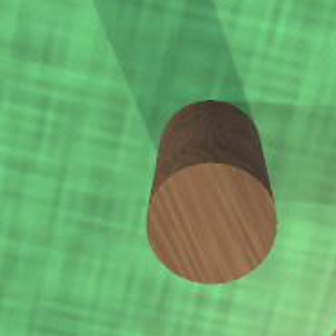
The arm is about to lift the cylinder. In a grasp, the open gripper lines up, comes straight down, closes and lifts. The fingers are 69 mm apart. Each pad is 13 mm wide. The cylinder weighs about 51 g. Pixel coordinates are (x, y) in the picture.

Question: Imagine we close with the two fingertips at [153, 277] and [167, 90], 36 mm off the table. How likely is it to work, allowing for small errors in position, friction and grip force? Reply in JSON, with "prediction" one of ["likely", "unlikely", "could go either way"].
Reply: {"prediction": "could go either way"}
